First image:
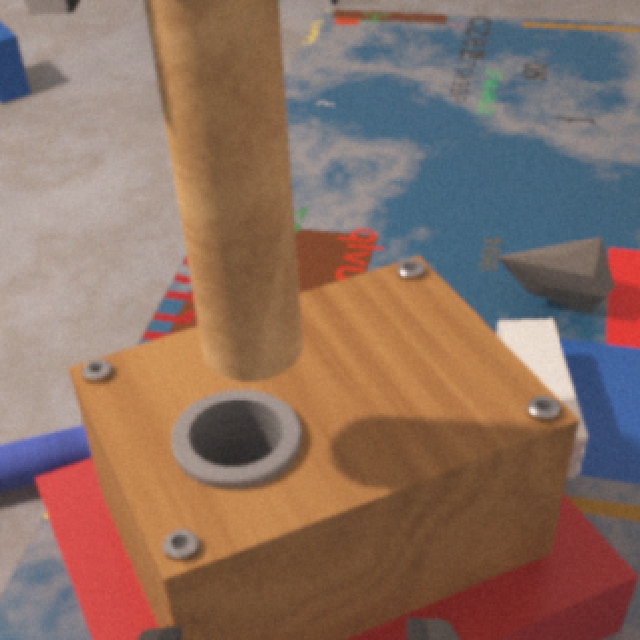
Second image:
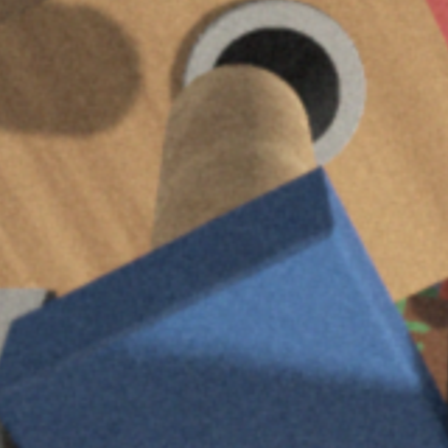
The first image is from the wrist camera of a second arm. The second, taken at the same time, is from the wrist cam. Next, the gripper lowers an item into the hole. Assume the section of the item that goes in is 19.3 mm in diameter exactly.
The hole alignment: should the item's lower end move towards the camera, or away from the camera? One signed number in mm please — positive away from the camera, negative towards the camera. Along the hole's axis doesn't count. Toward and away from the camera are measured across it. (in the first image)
1
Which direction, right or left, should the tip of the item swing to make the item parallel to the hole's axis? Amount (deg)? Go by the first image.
1° left
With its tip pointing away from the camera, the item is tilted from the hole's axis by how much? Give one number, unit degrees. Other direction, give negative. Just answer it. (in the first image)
0
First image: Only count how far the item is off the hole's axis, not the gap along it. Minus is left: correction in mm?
-5 mm
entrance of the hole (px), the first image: (235, 432)
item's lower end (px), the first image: (253, 354)
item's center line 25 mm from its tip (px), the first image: (240, 245)
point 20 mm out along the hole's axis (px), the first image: (227, 359)
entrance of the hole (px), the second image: (274, 92)
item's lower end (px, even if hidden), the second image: (236, 132)
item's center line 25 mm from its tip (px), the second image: (238, 189)
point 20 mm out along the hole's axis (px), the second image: (275, 130)
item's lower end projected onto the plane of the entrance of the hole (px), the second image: (238, 92)
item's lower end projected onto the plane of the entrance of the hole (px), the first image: (261, 432)
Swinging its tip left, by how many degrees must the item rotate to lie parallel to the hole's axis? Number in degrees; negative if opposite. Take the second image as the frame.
-1
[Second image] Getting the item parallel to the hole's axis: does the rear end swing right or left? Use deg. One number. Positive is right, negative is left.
-1
